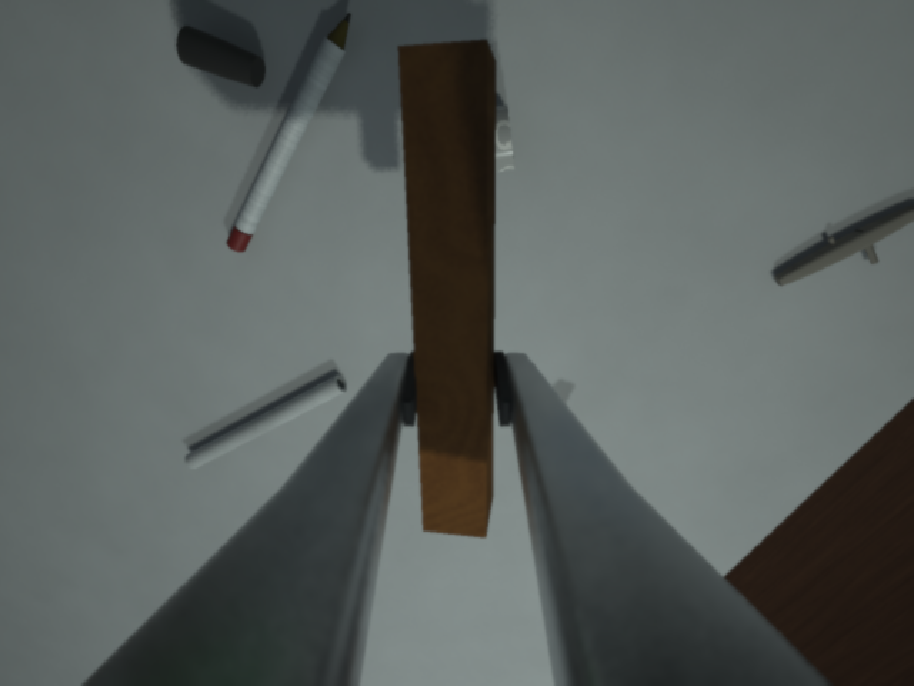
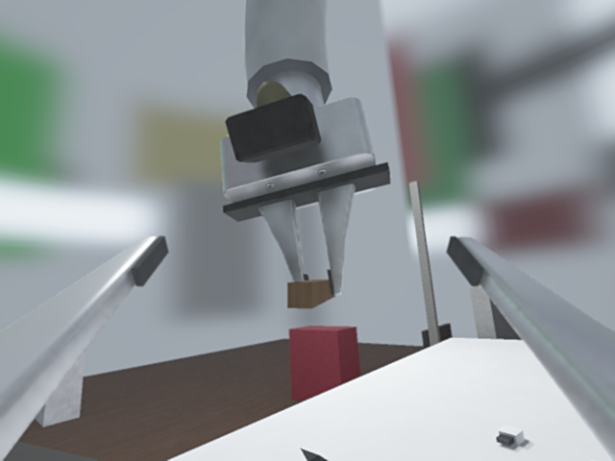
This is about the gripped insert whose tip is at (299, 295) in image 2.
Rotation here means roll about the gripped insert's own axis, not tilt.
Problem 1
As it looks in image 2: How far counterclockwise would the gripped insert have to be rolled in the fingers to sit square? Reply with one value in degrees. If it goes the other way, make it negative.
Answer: +10

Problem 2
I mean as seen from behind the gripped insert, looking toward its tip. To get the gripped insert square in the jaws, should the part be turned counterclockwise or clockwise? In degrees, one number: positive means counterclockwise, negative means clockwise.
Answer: -10

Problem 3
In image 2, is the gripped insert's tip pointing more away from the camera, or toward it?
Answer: Toward
